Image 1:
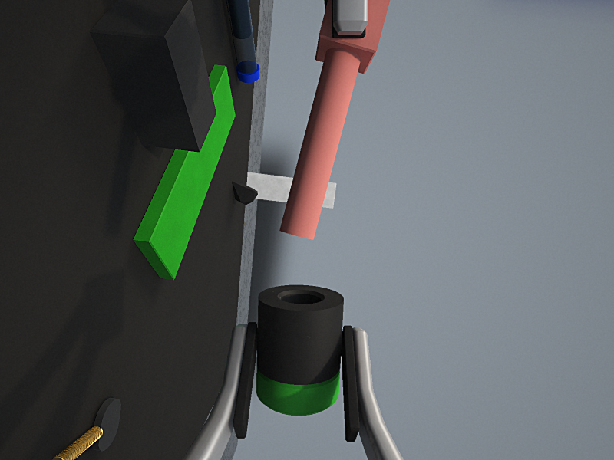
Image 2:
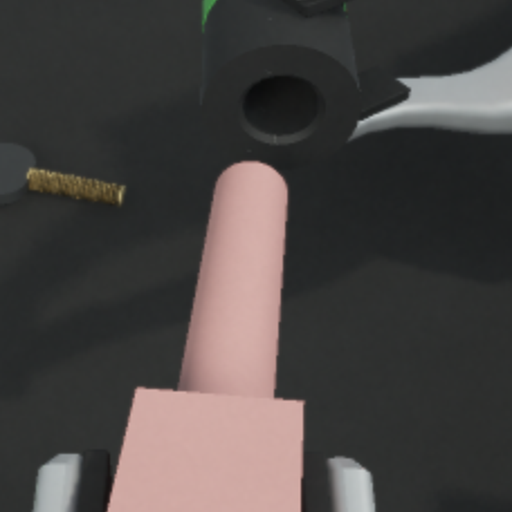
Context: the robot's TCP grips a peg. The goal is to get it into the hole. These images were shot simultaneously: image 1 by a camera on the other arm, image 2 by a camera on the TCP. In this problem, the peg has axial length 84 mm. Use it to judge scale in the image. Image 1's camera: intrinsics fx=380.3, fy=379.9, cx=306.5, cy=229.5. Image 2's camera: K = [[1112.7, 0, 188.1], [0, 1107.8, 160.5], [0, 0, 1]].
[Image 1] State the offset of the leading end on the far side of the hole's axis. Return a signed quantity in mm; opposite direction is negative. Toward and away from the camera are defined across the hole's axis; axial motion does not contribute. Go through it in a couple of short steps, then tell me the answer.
Image 1: leading end at (296, 235), hole at (301, 296)
Image 2: leading end at (251, 193), hole at (281, 110)
Let g be the gap along the axis, d the offset away from image 1's camera, and s the offset to the right in image 1
s ≈ -2.0 mm
In image 1 it looks 17.7 mm out along the axis: 0.96 g + 0.3 d = 17.7
In image 2 it looks -5.1 mm across the axis (right is positive): -0.99 d + 0.13 s = -5.1
Solving: g = 16.9 mm, d = 4.9 mm
Final answer: +4.9
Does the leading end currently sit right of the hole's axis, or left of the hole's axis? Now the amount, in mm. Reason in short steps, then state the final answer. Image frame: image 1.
Leading end at (296, 235), hole at (301, 296)
Gap along the axis ≈ 17.0 mm
Pushed straight in, it lands at (294, 291)
Its miss has a component of 6.8 px left
Scale that way ≈ 3.42 px/mm
Offset = 6.8 / 3.42 = 2.0 mm
Final answer: 2.0 mm left
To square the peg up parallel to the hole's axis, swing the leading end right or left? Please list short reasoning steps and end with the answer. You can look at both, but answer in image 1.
Leading end at (296, 235)
50 mm back along its center line: (340, 68)
If it were straight, that would be at (302, 56)
The difference has a component of 38.5 px right
At about 3.52 px/mm, that's 38.5 / 3.52 = 10.9 mm
Its back end leans asin(10.9 / 50) = 13° that way, so its leading end points left
Final answer: Right
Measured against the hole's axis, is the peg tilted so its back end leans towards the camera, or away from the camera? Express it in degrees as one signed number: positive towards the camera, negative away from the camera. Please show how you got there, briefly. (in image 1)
If it were straight, the peg would be seen about 82° from end-on
It's seen about 88° from end-on
Its back end leans 88 - 82 = 6° away from the camera, so its leading end points towards the camera
Final answer: -6
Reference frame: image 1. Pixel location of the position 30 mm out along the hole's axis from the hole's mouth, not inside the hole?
(305, 191)
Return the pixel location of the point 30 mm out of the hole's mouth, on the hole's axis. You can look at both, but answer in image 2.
(291, 249)
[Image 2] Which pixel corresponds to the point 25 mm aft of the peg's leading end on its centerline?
(238, 292)
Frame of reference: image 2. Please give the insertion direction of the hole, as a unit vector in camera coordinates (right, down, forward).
[0.02, -0.65, 0.76]
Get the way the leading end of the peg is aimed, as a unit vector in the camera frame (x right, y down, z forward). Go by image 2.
[0.11, -0.46, 0.88]
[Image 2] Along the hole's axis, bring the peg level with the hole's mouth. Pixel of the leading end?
(248, 119)
